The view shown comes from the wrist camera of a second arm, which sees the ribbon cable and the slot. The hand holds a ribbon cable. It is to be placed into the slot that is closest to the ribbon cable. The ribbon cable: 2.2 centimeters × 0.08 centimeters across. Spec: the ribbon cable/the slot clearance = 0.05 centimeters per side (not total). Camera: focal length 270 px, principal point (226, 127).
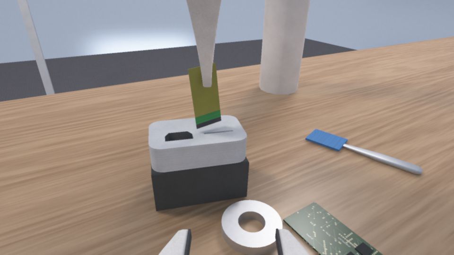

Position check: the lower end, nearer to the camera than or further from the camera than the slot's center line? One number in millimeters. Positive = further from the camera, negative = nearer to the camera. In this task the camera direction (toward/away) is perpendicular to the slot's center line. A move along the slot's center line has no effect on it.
5.0
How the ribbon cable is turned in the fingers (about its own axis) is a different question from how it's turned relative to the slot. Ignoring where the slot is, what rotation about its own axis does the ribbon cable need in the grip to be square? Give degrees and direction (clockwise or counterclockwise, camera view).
30° clockwise
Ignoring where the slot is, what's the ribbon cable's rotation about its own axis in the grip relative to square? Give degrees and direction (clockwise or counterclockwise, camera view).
30° counterclockwise
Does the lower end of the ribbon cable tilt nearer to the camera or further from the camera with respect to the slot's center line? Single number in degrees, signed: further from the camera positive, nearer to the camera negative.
1
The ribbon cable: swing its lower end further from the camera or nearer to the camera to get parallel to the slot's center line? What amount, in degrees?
nearer, 1 degree
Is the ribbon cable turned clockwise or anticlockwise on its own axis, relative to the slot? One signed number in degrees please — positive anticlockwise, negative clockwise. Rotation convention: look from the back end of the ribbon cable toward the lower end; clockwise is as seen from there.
17
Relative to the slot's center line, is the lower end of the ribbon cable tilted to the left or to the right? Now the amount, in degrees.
right, 6 degrees
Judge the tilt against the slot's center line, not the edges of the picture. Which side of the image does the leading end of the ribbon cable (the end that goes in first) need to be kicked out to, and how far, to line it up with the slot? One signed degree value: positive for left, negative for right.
6°
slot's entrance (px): (218, 131)
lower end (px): (209, 124)
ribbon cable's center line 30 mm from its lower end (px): (204, 89)
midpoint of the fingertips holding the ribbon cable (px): (207, 84)
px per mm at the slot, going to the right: 1.3
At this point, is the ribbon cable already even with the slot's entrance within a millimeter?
no
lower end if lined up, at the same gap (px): (218, 127)
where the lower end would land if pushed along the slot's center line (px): (209, 128)
